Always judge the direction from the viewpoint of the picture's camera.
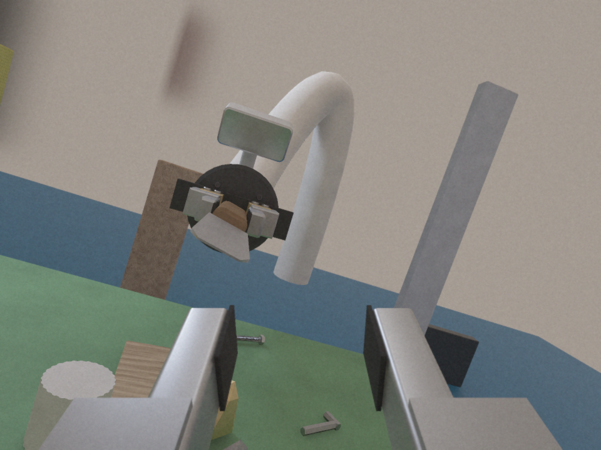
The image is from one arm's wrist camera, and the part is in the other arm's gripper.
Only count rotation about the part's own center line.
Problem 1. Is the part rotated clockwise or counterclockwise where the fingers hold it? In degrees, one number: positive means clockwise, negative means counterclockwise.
14
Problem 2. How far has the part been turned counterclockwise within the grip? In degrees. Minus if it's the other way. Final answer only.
-14
